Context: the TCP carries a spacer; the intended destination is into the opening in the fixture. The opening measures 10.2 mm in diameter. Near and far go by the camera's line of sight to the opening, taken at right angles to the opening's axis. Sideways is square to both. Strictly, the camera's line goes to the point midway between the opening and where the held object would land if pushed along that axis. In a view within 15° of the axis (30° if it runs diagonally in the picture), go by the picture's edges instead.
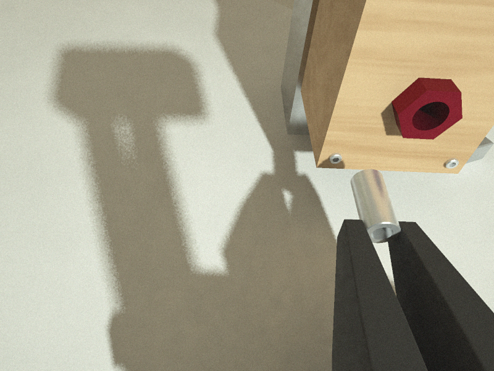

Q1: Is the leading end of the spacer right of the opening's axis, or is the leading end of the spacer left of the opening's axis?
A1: left

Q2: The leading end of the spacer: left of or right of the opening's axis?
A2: left

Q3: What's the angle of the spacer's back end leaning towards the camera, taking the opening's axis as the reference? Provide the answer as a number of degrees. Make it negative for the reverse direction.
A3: 1

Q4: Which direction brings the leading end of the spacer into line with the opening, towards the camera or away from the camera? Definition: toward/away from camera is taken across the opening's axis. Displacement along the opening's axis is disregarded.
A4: towards

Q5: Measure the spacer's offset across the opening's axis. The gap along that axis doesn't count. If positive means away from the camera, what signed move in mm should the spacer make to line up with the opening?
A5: -4 mm
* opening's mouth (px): (430, 116)
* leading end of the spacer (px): (366, 180)
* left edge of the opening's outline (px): (412, 124)
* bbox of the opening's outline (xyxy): [412, 101, 449, 130]
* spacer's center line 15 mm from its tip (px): (378, 219)
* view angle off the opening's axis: 45°
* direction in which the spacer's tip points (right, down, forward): [0.02, -0.73, 0.68]
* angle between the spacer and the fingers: 0°
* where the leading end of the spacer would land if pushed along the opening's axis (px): (358, 156)
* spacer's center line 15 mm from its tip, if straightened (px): (379, 220)
